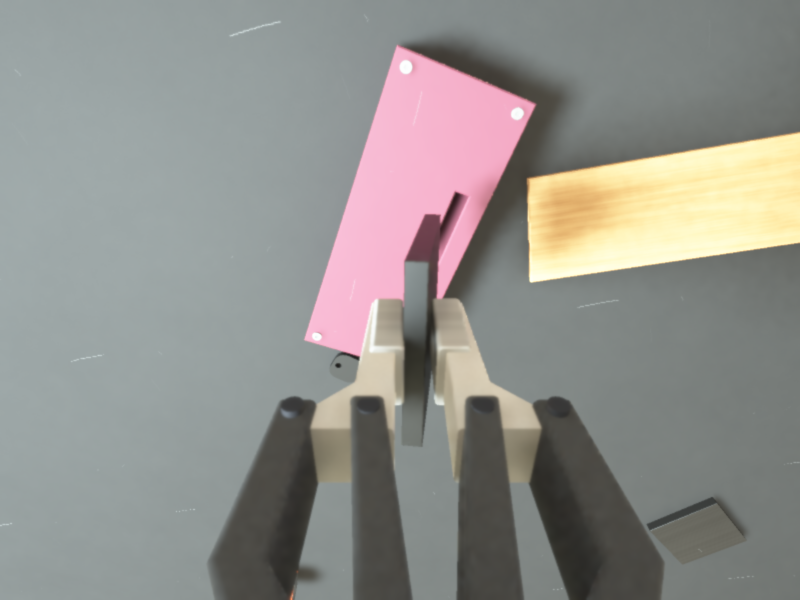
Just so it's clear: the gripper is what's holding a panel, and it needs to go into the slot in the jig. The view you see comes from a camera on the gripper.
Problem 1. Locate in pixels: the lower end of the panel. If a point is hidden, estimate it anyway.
(430, 282)
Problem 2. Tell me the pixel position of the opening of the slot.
(438, 249)
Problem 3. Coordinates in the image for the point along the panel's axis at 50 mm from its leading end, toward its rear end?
(418, 339)
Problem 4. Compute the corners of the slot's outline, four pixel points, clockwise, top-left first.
(455, 192), (469, 196), (422, 299), (410, 295)
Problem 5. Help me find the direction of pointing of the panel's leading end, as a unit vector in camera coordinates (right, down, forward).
[0.13, -0.36, 0.92]
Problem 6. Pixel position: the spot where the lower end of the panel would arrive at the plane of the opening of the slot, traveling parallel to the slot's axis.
(426, 248)
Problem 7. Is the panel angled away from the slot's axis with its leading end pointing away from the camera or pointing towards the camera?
away
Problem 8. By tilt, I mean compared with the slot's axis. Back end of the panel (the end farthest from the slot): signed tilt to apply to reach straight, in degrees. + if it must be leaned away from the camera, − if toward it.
10°
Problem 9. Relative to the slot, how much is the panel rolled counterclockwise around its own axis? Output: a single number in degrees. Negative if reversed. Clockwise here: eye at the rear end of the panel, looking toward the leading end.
20
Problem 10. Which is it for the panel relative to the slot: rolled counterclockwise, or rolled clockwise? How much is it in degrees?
counterclockwise, 20°
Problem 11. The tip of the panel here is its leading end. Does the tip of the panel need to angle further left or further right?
Further left
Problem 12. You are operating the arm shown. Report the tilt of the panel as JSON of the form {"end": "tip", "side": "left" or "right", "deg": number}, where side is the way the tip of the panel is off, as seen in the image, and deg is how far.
{"end": "tip", "side": "right", "deg": 6}
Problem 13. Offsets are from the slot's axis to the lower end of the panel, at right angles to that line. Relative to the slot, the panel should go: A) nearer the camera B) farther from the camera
B
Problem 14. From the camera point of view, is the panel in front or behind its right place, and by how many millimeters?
In front, 1.0 mm
